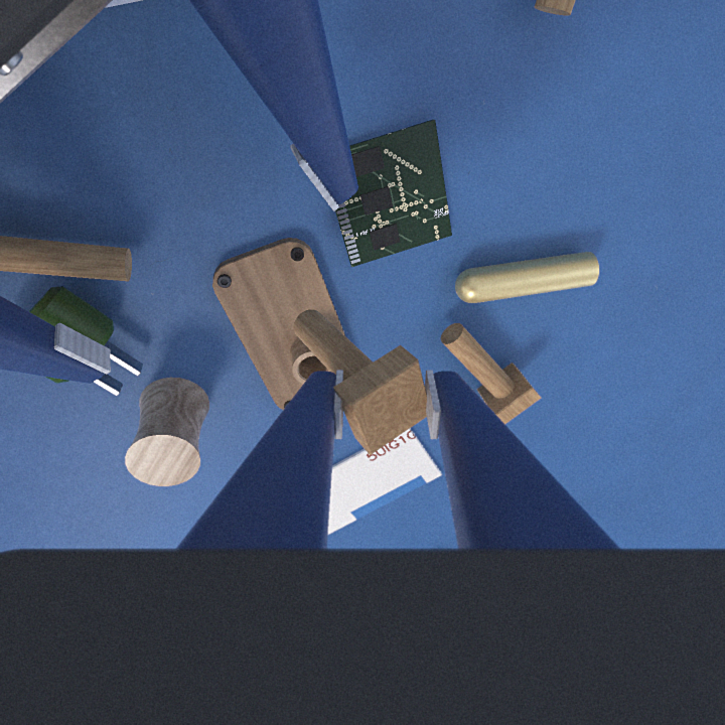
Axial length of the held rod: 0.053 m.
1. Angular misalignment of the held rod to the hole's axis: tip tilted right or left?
Left
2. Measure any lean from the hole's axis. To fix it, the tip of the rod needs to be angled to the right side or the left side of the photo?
It needs to be angled to the right side.
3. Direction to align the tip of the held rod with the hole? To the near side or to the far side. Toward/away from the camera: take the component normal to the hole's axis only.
Far side
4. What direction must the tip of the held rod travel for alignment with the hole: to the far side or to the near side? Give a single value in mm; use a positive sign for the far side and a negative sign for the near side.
28
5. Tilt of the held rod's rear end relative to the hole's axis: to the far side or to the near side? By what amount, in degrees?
2° to the far side
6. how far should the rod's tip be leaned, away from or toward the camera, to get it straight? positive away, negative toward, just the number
+2°
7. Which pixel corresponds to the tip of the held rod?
(308,324)
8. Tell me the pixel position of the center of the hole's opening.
(312,368)
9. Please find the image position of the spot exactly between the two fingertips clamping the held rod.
(384,383)
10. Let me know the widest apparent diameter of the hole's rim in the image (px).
29
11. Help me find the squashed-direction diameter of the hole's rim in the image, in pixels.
23
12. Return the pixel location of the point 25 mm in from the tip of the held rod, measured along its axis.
(343,359)
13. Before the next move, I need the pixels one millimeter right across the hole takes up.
2.5
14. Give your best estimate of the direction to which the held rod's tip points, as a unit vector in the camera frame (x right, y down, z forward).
[-0.51, -0.48, 0.71]
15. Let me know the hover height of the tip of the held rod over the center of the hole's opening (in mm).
14
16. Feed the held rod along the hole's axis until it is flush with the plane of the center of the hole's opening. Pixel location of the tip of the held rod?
(304,305)
